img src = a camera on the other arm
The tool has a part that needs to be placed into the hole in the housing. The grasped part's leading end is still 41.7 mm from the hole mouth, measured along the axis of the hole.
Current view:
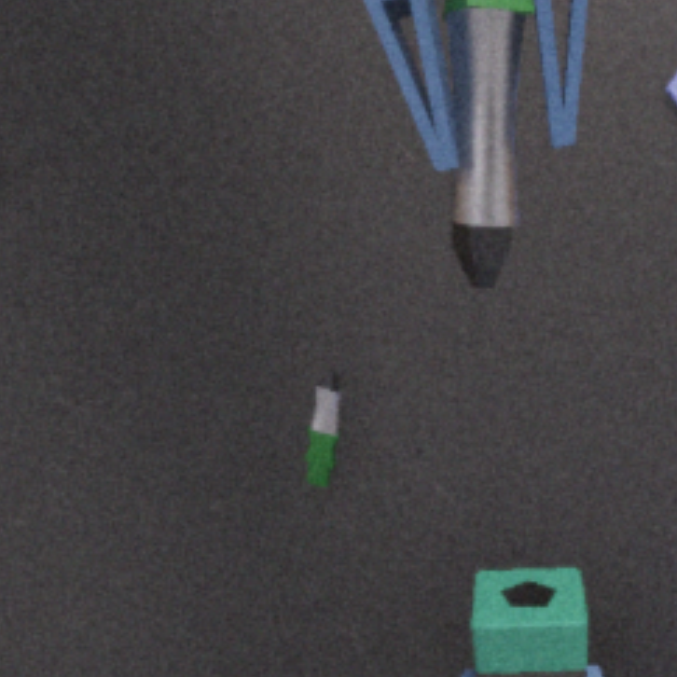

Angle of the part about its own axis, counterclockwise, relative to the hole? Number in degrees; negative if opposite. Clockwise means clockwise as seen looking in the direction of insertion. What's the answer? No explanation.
+15
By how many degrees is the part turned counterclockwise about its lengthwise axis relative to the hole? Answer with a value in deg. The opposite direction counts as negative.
+15
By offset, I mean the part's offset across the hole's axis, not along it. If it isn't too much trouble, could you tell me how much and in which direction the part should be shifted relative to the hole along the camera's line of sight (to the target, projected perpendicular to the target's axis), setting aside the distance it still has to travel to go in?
9.1 mm toward the camera
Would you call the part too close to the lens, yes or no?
No
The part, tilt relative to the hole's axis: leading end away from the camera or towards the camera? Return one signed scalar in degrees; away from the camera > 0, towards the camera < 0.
0
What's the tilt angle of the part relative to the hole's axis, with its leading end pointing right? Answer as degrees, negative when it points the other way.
-4
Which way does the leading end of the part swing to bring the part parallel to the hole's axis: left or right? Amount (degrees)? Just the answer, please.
4° right
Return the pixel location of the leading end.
(483, 287)
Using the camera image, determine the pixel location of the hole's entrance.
(528, 594)
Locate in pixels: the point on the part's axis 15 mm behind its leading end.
(484, 148)
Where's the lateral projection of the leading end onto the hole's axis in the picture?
(519, 296)
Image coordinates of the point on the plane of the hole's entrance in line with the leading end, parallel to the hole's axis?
(499, 568)
